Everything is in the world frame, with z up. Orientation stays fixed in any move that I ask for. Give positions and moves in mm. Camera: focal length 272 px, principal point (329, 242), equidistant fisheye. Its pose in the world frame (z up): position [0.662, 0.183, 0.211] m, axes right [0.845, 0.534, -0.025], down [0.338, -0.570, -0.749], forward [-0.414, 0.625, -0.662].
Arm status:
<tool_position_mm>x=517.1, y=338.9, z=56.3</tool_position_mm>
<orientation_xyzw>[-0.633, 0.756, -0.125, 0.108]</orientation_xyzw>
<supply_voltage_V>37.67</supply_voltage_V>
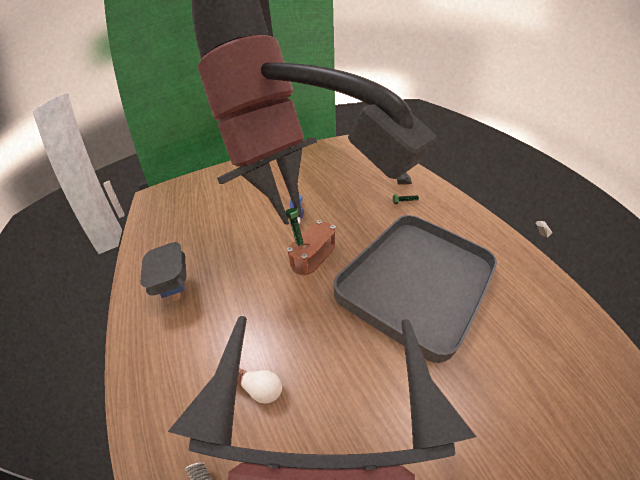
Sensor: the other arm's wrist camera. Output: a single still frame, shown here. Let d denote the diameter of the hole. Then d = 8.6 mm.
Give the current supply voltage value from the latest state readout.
37.67 V
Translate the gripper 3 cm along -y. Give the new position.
x=517.1, y=308.9, z=56.3
